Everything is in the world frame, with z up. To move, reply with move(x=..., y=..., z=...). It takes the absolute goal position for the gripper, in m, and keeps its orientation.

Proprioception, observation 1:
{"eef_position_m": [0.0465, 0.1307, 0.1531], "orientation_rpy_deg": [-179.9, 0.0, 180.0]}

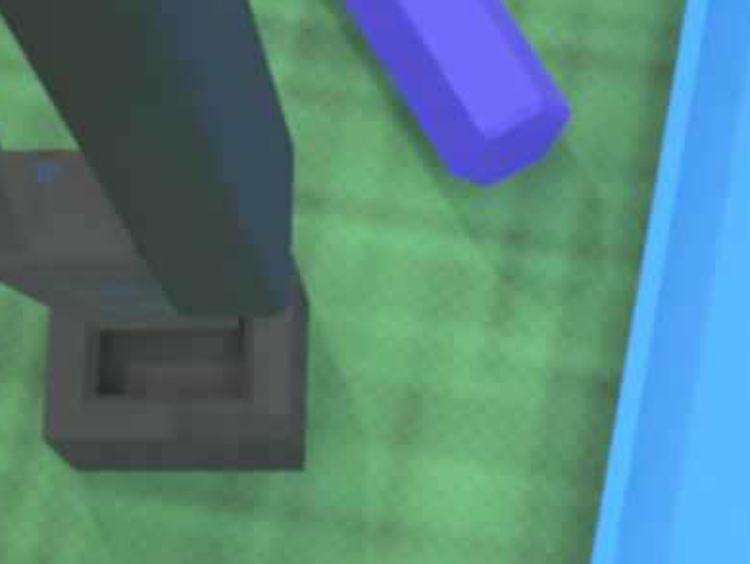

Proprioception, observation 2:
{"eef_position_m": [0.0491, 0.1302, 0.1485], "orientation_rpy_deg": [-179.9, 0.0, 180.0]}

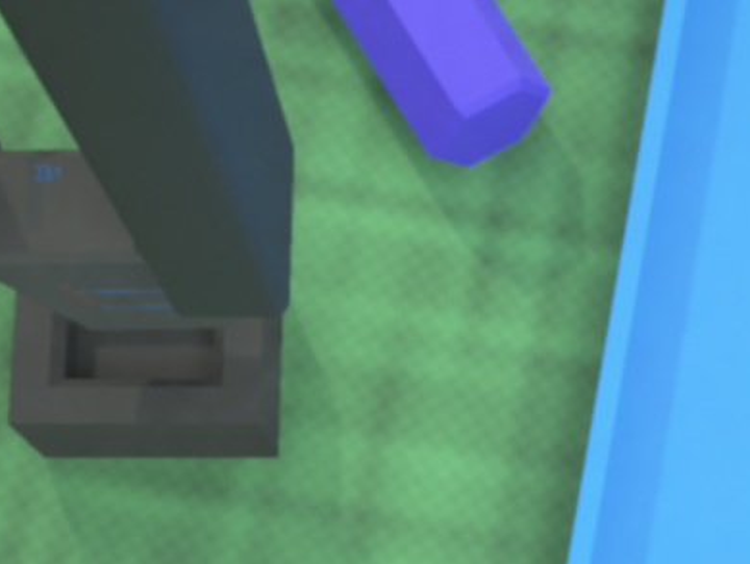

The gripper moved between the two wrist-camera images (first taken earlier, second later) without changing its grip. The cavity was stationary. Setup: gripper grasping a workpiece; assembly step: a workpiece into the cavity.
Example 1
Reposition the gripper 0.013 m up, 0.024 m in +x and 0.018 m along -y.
move(x=0.0731, y=0.1122, z=0.1615)
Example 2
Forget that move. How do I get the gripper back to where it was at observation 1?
move(x=0.0465, y=0.1307, z=0.1531)
